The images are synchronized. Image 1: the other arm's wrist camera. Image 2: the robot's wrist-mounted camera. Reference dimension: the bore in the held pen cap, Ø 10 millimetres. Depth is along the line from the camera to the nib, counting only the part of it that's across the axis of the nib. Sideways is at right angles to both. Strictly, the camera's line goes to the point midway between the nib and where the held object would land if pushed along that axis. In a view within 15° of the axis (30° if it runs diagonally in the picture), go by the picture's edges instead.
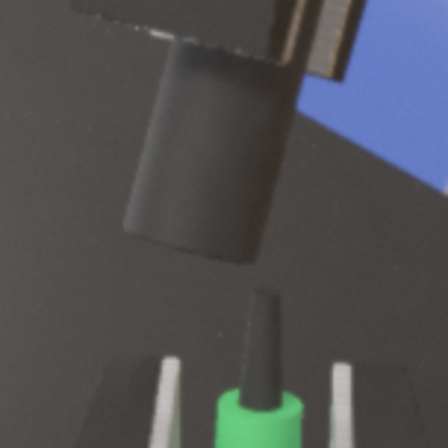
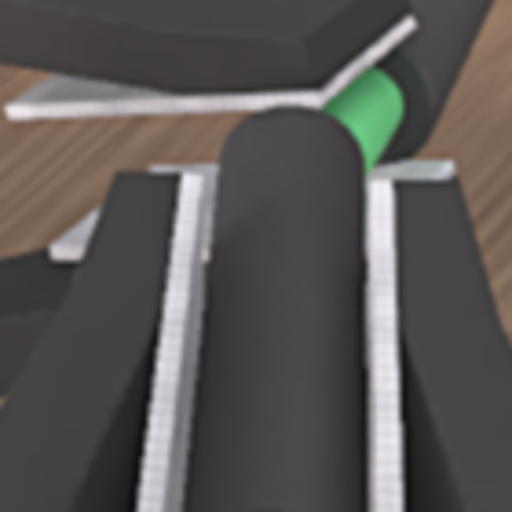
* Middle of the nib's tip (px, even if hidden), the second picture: (290, 229)
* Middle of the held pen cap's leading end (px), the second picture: (292, 164)
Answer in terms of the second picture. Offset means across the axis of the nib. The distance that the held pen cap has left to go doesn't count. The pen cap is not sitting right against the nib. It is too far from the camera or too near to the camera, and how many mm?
Too near to the camera, by 8 mm.
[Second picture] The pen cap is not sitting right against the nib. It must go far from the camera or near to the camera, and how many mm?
Far from the camera, by 8 mm.
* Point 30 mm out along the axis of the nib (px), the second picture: (186, 414)
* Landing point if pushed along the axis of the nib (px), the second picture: (300, 150)
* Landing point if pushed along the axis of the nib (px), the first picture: (188, 276)
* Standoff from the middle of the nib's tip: 3 mm
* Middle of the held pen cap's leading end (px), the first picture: (189, 246)
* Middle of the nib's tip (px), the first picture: (266, 291)
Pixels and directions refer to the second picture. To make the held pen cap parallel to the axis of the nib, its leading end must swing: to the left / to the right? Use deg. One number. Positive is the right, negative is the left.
16
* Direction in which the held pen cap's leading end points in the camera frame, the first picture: [-0.25, 0.97, -0.06]
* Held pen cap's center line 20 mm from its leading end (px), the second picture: (285, 311)
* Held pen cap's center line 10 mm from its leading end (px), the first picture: (216, 144)
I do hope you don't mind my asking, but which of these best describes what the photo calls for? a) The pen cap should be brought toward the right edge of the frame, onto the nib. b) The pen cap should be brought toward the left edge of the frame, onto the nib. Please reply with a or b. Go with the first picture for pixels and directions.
a
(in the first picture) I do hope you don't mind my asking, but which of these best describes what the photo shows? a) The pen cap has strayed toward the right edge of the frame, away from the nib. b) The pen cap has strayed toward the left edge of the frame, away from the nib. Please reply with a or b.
b
